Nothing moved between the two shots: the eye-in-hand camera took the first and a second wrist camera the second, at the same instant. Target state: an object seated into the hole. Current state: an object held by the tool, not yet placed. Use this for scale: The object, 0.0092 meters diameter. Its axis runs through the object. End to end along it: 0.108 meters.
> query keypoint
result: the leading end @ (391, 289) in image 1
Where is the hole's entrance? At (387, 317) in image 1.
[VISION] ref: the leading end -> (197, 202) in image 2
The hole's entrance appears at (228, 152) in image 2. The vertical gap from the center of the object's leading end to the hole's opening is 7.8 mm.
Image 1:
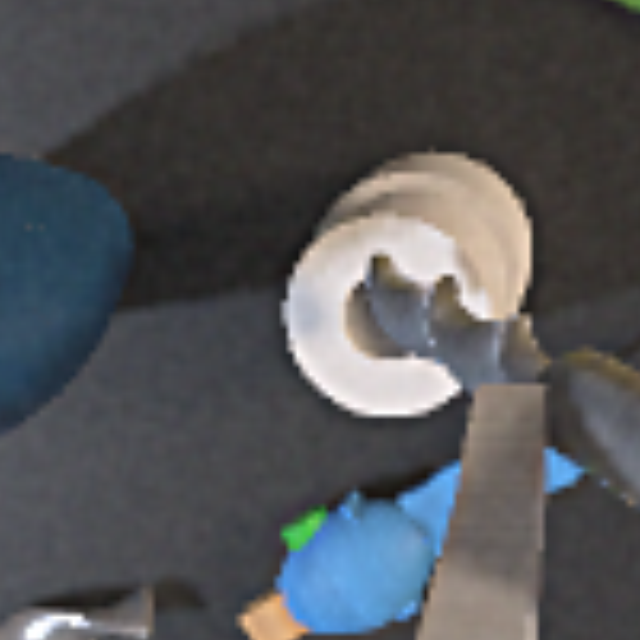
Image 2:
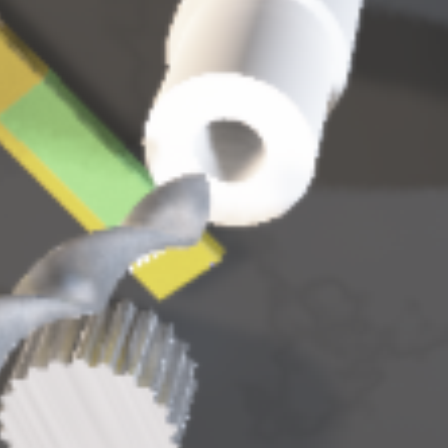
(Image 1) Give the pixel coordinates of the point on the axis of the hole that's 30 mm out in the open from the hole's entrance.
(352, 367)

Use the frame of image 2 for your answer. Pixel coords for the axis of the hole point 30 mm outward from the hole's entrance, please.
(191, 275)

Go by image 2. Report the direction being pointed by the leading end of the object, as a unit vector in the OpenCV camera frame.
[0.46, -0.39, 0.80]

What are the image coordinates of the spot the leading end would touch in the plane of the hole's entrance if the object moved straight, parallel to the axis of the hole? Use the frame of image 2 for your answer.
(207, 172)

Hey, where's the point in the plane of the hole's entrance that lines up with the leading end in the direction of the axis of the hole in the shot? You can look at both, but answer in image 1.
(399, 279)

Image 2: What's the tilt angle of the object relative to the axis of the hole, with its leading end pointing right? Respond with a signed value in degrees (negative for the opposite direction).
+22

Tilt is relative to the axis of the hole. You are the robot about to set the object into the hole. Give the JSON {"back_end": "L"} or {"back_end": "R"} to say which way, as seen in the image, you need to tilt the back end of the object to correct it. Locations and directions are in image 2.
{"back_end": "R"}

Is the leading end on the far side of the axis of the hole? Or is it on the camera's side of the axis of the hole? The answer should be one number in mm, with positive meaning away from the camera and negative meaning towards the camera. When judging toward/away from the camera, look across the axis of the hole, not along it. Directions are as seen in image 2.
+4.2

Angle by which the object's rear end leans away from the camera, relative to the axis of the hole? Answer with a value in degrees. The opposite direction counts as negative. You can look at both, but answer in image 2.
-4

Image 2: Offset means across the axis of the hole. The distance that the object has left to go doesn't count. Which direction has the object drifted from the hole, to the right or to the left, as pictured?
It has drifted to the left.

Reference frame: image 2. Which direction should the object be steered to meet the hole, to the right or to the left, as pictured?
It should be steered to the right.

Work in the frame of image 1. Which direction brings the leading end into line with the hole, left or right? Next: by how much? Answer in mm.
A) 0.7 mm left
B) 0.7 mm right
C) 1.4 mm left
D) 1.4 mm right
C

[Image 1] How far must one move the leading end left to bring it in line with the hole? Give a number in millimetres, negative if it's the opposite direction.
+1.4
